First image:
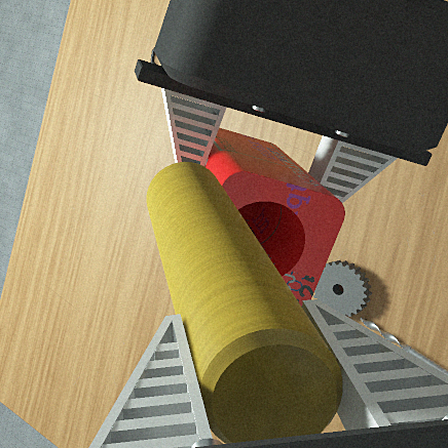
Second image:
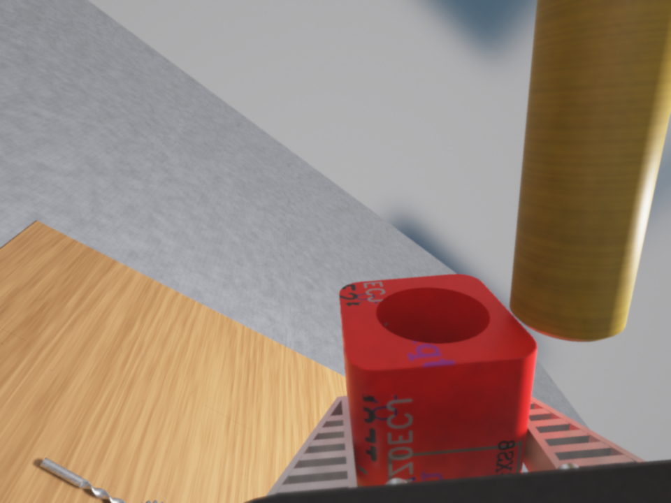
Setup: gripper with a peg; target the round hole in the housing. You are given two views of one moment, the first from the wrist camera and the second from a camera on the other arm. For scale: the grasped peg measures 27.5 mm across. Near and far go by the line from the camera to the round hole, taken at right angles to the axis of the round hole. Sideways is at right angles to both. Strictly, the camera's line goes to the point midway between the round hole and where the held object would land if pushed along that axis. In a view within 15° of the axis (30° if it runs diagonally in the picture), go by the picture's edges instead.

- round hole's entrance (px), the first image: (261, 242)
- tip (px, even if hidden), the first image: (183, 196)
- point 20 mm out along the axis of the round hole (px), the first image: (279, 268)
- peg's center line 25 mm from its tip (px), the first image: (195, 224)
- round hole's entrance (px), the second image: (431, 311)
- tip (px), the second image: (563, 317)
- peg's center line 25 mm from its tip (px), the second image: (575, 231)
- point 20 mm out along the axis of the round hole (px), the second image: (432, 249)
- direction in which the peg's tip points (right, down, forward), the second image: [0.07, 0.94, 0.34]
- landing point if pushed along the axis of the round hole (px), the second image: (563, 318)
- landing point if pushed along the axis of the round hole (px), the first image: (183, 195)

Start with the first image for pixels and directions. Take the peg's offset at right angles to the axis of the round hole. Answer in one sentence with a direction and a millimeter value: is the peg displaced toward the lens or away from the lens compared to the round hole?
It is displaced 31.2 mm toward the lens.

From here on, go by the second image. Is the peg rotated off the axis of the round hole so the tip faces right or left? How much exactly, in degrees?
0°
